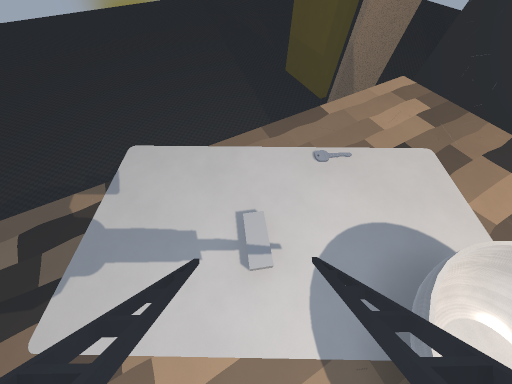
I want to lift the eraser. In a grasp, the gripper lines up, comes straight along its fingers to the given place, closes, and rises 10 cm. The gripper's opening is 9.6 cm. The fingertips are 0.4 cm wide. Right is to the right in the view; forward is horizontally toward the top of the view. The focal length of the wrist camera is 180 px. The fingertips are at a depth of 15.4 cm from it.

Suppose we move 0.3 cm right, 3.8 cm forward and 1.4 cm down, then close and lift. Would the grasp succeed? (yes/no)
no

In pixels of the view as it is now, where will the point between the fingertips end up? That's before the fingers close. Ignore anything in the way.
(258, 223)

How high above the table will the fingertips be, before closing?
2.0 cm

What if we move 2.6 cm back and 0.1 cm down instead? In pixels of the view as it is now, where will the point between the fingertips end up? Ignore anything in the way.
(255, 295)
